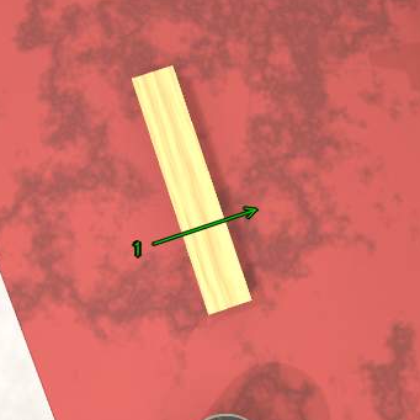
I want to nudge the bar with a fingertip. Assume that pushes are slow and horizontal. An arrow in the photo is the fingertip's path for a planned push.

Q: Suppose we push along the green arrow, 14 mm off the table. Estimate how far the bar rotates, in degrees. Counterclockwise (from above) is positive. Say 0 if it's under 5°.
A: 36
